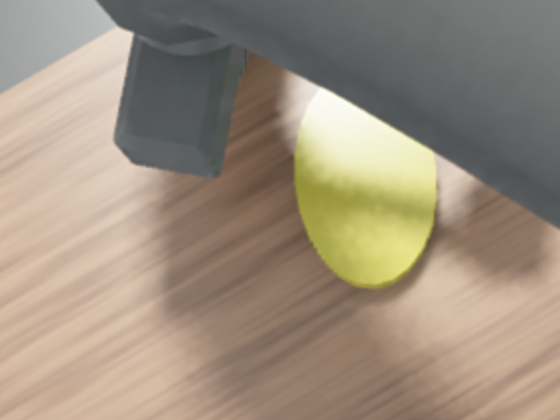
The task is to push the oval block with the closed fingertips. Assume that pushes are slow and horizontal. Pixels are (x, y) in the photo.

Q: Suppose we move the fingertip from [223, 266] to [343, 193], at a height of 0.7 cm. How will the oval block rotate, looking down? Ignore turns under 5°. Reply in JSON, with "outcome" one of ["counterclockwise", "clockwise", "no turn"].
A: {"outcome": "no turn"}
